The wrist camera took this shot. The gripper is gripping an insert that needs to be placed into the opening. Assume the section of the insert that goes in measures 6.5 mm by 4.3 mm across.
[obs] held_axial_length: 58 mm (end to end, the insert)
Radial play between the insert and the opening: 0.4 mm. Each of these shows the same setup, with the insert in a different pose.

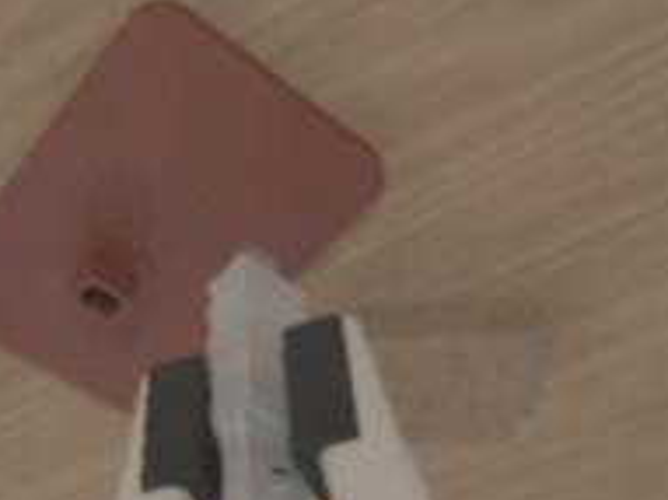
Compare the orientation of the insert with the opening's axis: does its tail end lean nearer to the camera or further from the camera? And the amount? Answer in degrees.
further, 1.4°
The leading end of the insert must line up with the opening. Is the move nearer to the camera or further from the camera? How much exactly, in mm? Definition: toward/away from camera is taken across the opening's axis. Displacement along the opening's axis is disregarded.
further, 15 mm
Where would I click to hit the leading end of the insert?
[254, 258]
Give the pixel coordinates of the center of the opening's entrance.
[100, 301]

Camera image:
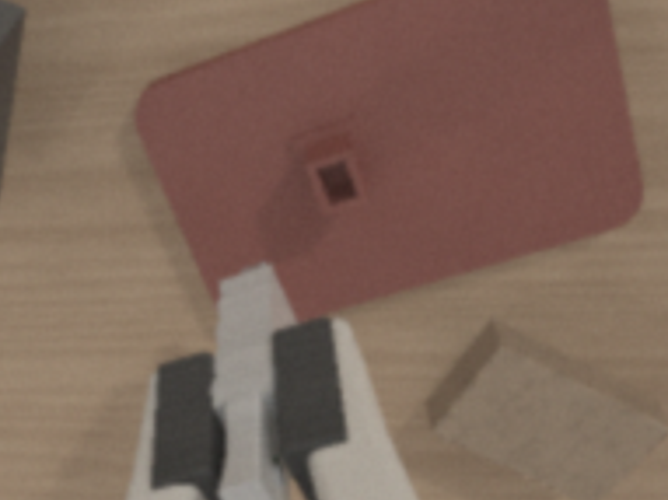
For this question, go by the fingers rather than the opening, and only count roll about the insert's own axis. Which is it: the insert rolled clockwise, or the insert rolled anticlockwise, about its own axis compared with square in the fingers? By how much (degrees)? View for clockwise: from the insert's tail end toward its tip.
anticlockwise, 1.6°
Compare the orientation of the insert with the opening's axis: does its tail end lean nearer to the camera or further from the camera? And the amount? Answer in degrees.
further, 3.2°
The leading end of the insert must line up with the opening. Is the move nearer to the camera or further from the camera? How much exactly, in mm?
nearer, 16 mm
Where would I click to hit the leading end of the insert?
[259, 279]
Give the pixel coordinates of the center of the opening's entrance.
[337, 184]

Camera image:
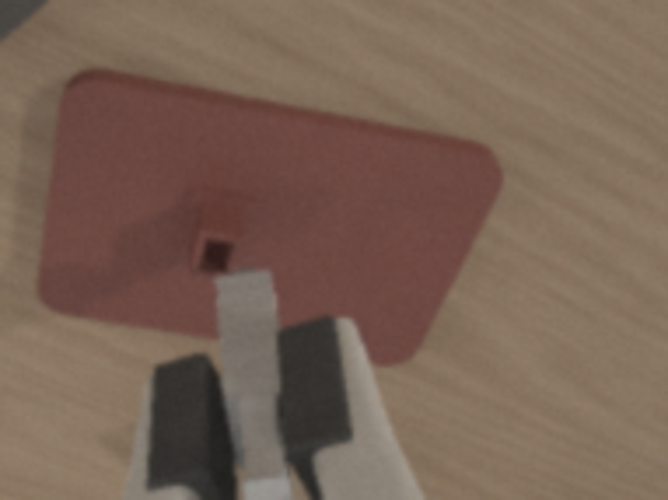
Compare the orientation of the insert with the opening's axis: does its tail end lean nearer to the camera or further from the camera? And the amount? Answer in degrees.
nearer, 9.2°
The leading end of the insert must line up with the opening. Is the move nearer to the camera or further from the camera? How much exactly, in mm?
nearer, 2 mm
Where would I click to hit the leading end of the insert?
[244, 283]
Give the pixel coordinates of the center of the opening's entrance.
[216, 257]

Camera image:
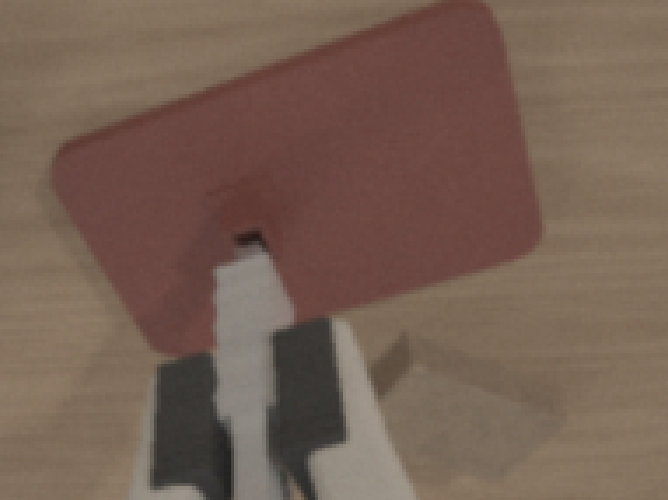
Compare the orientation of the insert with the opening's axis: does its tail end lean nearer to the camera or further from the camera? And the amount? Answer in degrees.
0.0°
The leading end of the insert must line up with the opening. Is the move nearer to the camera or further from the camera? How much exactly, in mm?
0 mm
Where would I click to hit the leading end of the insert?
[253, 259]
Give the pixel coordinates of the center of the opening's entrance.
[252, 247]

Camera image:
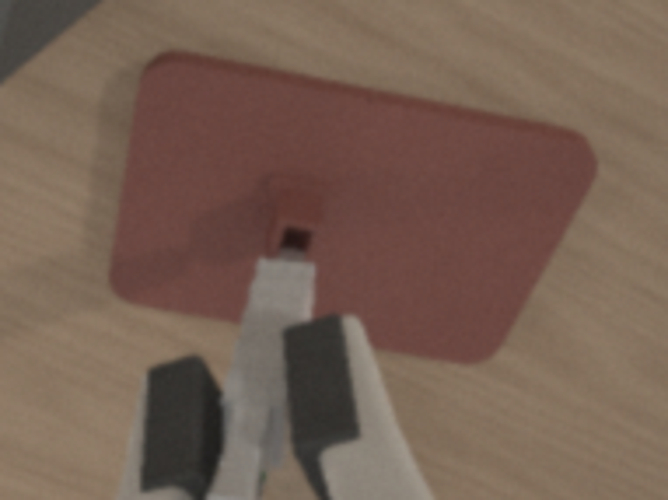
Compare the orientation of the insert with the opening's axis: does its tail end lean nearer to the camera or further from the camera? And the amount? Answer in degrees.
nearer, 2.1°
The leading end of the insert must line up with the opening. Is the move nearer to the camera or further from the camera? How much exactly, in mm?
nearer, 2 mm
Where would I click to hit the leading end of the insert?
[292, 264]
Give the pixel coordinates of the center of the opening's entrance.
[294, 245]

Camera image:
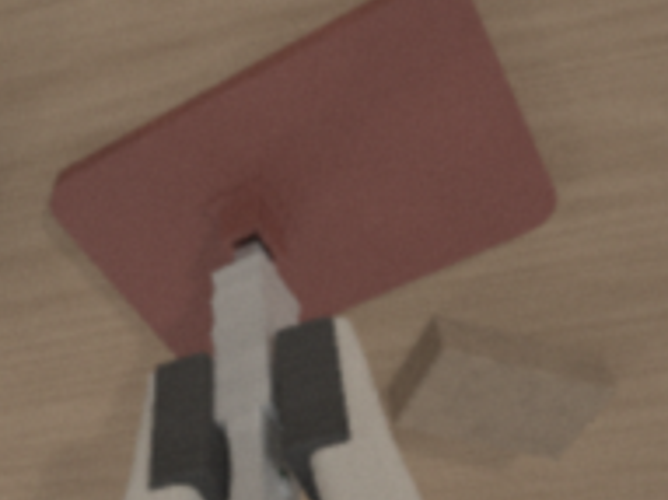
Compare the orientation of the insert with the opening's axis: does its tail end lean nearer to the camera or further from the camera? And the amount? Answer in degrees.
further, 0.1°
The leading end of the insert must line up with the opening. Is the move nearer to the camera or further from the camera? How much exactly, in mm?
0 mm
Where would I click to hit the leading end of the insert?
[254, 258]
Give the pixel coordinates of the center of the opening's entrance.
[253, 251]
